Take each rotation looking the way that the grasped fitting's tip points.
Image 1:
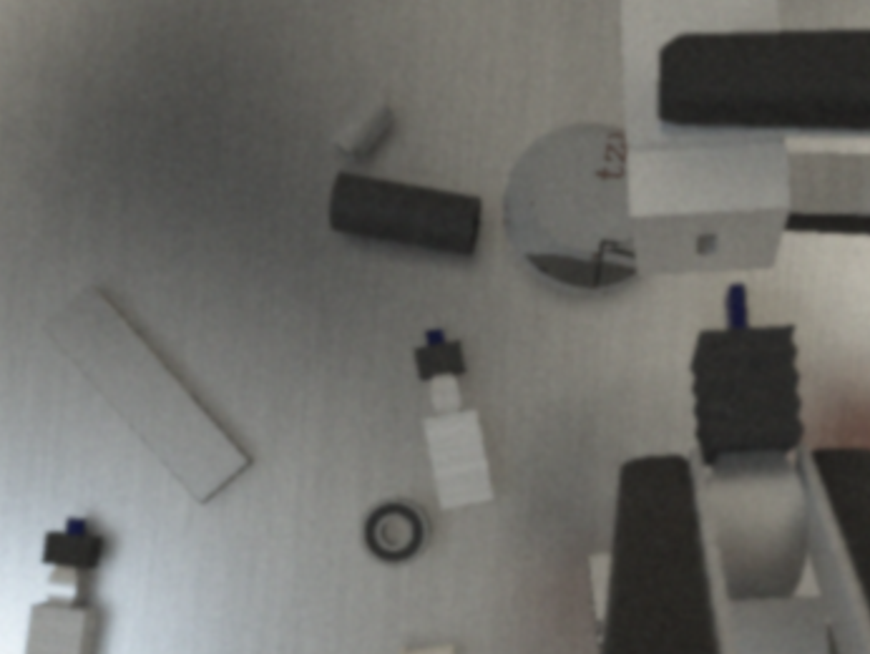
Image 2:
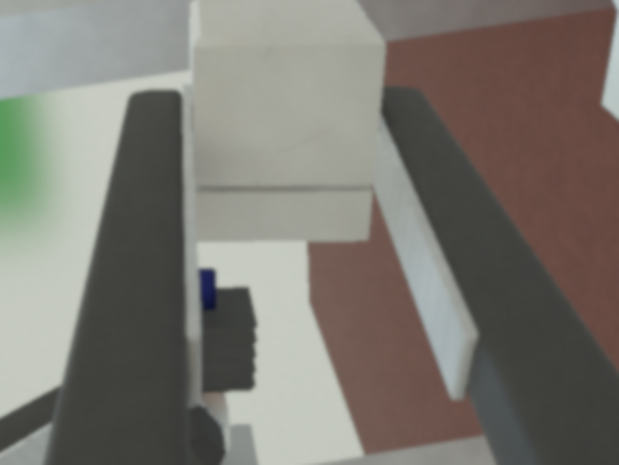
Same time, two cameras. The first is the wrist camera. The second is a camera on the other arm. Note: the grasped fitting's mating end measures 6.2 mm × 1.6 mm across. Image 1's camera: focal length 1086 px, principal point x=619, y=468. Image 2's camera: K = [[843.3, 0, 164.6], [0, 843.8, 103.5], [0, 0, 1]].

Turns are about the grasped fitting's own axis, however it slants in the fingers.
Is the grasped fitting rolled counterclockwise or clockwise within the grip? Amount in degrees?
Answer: 0°

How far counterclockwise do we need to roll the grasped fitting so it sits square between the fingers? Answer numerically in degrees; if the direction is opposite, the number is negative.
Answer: 0
